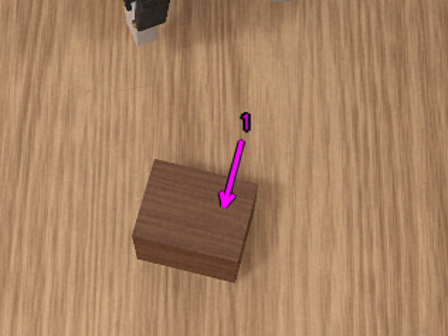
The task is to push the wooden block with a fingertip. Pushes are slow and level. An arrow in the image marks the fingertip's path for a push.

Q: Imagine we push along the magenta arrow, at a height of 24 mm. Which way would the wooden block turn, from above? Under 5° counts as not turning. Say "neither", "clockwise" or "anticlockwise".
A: clockwise
